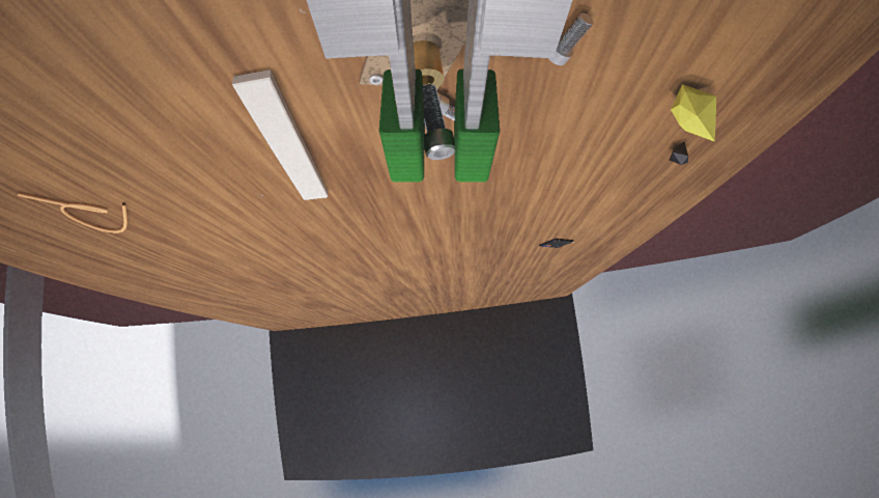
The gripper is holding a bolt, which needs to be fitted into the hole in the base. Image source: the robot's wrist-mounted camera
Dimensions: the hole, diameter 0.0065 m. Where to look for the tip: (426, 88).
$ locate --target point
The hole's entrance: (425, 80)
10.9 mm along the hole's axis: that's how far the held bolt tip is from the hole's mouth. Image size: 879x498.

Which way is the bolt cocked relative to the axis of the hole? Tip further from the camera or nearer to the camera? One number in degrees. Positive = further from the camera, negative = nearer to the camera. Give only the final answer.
-3
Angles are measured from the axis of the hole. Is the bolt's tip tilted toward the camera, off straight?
Yes.
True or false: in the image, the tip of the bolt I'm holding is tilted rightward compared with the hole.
False
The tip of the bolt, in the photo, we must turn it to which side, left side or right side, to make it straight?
right
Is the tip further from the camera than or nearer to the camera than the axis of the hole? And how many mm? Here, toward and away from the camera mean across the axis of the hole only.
nearer, 10.3 mm
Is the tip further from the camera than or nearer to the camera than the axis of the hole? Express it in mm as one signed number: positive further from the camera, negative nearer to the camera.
-10.3
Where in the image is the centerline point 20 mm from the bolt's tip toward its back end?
(439, 143)
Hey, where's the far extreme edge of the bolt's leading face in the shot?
(427, 93)
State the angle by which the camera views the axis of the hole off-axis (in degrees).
53°
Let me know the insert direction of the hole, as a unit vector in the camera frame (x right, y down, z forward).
[-0.12, -0.96, 0.25]
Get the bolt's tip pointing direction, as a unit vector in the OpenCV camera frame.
[-0.20, -0.96, 0.21]
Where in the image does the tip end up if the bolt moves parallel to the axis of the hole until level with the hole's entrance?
(423, 62)
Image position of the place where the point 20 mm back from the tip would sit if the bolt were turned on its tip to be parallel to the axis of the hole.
(433, 143)
